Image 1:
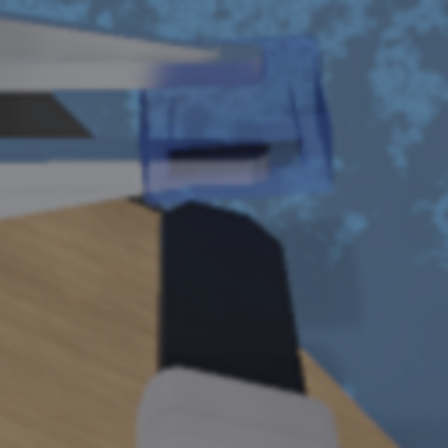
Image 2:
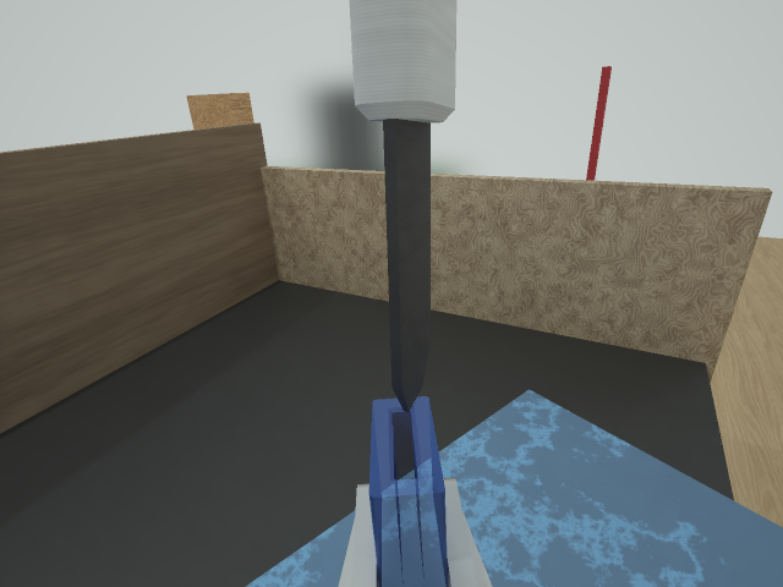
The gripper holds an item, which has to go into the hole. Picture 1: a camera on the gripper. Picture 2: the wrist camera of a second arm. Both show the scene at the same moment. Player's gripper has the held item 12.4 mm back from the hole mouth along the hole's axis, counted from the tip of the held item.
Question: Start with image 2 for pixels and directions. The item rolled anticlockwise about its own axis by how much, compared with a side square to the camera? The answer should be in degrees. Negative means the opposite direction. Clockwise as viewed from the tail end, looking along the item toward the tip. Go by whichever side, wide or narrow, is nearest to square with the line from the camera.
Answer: -18
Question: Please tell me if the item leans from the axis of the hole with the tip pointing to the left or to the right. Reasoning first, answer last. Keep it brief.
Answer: Tip at (413, 398)
50 mm back along its center line: (409, 133)
If it were straight, that would be at (398, 133)
The difference has a component of 11.4 px to the right
At about 6.15 px/mm, that's 11.4 / 6.15 = 1.9 mm
Its tail end leans asin(1.9 / 50) = 2° that way, so its tip points to the left
Final answer: Left
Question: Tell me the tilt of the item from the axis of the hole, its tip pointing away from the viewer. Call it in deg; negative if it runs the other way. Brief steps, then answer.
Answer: If it were straight, the item would be seen about 57° from end-on
It's seen about 57° from end-on
Its tail end leans 57 - 57 = 0°
Final answer: 0
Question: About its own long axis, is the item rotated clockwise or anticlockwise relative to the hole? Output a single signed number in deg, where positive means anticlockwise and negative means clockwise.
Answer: -21
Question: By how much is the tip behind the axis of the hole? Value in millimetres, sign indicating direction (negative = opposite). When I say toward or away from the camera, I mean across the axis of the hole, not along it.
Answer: -3.5
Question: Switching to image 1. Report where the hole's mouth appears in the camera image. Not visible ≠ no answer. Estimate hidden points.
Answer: (236, 160)
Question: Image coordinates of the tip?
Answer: (218, 209)
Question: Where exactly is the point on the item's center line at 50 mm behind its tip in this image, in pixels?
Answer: (234, 400)
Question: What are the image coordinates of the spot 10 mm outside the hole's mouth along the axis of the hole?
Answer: (239, 185)
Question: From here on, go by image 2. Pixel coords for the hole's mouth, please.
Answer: (403, 438)
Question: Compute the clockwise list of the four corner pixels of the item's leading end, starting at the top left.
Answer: (418, 385), (422, 386), (408, 412), (404, 411)
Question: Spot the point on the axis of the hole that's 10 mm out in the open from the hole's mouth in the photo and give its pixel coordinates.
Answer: (400, 399)
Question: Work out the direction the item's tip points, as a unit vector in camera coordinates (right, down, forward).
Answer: [0.03, 0.95, 0.32]
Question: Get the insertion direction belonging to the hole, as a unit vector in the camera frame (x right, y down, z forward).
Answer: [0.07, 0.94, 0.34]
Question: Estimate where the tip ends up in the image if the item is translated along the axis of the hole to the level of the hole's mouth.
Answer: (416, 448)
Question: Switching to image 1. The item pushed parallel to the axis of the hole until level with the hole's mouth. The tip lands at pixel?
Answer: (216, 176)
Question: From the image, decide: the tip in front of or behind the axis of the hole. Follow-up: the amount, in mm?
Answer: Behind, 2.6 mm
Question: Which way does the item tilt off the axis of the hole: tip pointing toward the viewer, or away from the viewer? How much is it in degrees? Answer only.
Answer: Toward, 2°
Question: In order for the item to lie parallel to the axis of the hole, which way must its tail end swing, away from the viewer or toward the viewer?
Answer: Toward
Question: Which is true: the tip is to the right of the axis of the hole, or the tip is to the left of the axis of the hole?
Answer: Left
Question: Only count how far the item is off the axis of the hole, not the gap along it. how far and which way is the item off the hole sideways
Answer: 3.5 mm left
